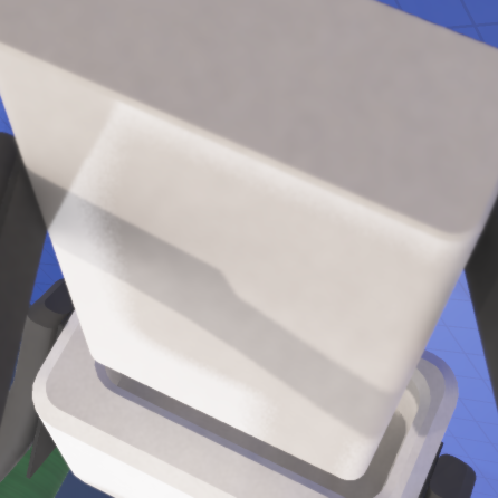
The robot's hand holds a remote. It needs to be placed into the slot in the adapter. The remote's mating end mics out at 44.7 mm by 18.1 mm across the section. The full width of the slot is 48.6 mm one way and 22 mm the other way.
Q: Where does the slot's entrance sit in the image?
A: (261, 377)
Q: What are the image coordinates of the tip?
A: (244, 366)
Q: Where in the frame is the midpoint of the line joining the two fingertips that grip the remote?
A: (250, 177)
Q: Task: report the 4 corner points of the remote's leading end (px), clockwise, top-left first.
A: (141, 258), (403, 377), (357, 483), (87, 354)
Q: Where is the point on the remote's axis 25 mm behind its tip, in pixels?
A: (246, 307)
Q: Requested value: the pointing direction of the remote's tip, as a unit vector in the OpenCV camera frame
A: [0.00, 0.43, 0.90]
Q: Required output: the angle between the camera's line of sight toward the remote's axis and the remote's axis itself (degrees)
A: 17
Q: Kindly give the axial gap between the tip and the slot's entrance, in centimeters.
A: 1.2
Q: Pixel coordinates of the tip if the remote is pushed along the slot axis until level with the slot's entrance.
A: (244, 388)
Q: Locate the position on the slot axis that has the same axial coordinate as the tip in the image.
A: (262, 354)
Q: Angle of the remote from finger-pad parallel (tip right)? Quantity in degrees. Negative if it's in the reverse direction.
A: -1
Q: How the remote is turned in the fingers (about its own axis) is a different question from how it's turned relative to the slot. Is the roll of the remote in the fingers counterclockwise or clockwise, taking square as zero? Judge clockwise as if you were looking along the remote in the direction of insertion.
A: Clockwise
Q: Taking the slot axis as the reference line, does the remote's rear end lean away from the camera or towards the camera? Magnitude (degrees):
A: 0°
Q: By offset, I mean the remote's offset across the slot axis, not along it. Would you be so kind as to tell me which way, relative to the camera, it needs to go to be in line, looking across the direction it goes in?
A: Away from the camera
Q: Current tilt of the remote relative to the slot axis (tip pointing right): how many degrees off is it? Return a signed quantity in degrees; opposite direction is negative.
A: -1
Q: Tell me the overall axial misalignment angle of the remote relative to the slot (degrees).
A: 1
